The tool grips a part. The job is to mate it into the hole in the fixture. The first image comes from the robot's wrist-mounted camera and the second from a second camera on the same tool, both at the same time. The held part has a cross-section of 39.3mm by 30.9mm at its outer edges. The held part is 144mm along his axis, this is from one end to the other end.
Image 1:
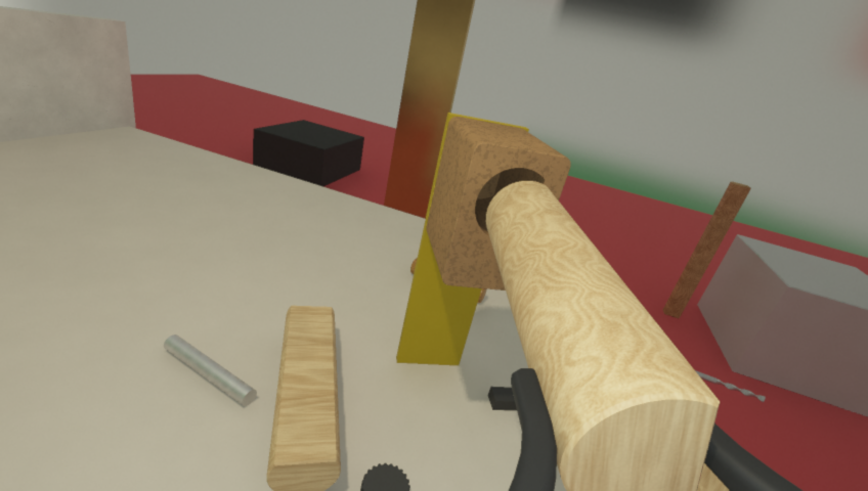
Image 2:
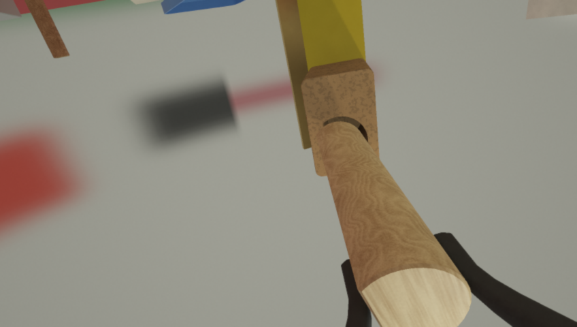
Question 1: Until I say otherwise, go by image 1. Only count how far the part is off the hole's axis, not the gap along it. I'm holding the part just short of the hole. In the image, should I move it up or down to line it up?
up

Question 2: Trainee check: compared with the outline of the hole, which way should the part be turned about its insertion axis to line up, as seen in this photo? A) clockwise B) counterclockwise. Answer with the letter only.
A

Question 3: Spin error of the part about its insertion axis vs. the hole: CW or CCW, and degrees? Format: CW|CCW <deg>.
CCW 17

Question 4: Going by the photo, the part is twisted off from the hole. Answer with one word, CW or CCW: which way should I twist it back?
CW

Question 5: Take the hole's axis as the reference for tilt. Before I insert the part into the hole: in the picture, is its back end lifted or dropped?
Lifted

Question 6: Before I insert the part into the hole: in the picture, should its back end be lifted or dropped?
Dropped

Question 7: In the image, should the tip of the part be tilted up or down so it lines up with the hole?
up

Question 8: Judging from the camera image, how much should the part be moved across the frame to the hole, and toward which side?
2 mm toward the left

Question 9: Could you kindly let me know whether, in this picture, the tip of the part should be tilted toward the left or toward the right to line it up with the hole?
The tip should be tilted toward the left.

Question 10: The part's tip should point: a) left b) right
a

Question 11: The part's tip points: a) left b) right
b
